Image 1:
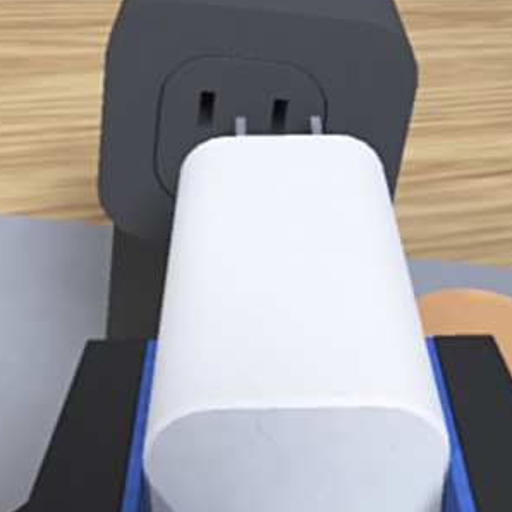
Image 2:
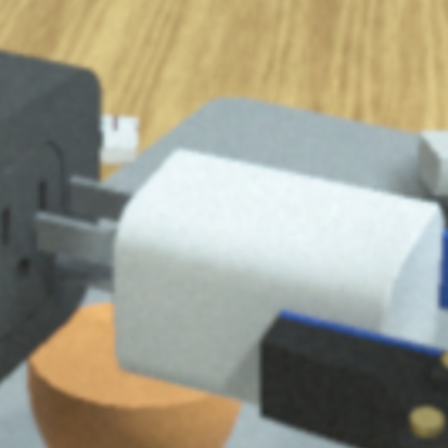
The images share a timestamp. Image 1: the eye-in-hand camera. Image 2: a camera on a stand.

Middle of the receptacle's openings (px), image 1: (239, 138)
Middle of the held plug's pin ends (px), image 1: (278, 157)
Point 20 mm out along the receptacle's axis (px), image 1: (236, 211)
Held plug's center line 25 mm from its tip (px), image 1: (283, 255)
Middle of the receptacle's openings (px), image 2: (23, 242)
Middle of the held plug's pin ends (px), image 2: (54, 236)
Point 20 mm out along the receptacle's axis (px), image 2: (130, 267)
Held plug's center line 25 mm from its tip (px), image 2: (187, 268)
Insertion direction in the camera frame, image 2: [-0.93, -0.18, 0.32]
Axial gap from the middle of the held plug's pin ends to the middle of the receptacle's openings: 2.3 mm
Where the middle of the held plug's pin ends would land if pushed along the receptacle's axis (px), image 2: (42, 234)
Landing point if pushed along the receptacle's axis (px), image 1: (277, 149)

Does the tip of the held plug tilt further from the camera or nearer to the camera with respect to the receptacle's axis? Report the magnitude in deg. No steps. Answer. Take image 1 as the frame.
0°

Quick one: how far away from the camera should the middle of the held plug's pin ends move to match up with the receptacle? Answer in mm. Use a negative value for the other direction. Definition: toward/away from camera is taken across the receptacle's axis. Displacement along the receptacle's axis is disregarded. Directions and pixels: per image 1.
-2.3

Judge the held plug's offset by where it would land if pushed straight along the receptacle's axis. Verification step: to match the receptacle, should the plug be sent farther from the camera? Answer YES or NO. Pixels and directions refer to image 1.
NO

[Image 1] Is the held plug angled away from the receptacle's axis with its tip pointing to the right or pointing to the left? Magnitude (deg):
0°

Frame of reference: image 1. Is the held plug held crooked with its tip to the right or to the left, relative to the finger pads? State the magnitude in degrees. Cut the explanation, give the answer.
0°

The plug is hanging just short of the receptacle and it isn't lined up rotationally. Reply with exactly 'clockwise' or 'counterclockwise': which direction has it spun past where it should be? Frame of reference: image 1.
counterclockwise

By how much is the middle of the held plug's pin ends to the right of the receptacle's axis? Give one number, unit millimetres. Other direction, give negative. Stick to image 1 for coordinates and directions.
+6.8

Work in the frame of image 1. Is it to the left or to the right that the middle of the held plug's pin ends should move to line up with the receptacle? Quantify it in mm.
Left, 6.8 mm
